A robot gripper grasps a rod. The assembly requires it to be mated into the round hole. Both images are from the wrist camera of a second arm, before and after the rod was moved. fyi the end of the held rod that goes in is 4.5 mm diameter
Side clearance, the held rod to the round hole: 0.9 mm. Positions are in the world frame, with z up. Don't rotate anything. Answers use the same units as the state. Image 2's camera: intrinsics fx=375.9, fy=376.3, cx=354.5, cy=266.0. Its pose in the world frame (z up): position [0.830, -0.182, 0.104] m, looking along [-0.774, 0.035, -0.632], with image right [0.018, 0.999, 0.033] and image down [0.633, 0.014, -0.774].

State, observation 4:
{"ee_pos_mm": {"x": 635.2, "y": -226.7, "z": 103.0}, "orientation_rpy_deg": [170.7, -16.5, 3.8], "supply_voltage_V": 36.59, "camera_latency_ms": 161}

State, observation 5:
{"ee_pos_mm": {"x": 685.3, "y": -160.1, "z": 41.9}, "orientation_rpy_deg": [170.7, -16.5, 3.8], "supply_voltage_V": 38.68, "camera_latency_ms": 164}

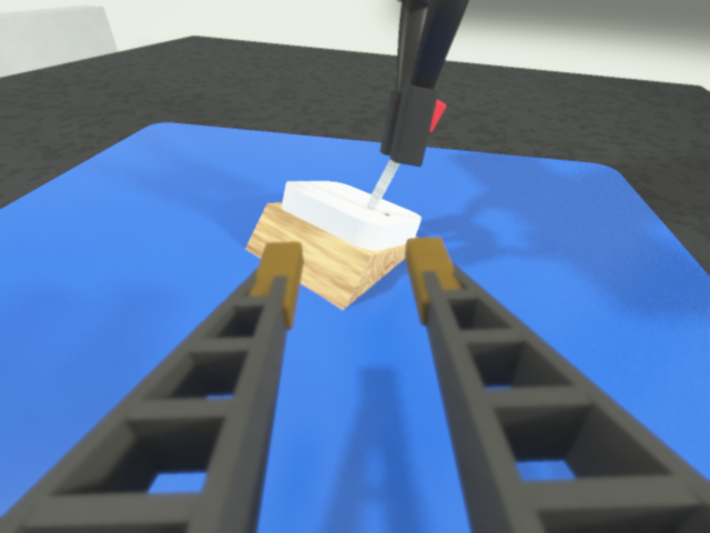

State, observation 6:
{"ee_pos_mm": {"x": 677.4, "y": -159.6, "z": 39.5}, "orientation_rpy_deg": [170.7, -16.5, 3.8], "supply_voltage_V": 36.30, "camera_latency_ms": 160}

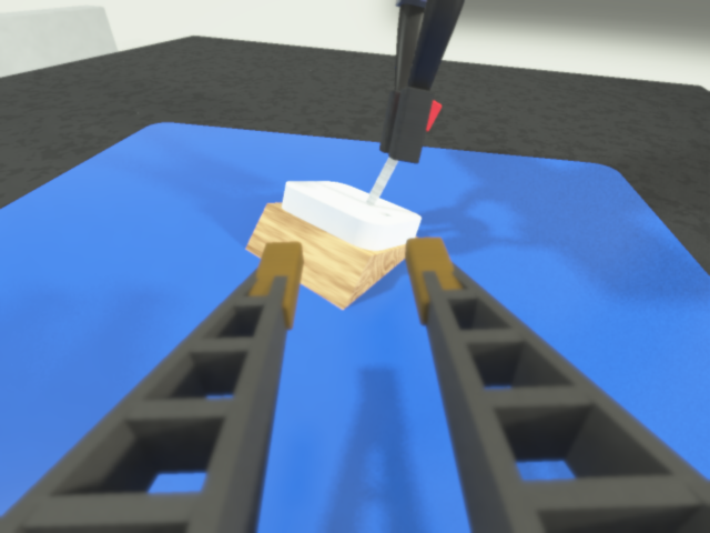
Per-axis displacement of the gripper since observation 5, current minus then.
{"x": -7.9, "y": 0.5, "z": -2.4}
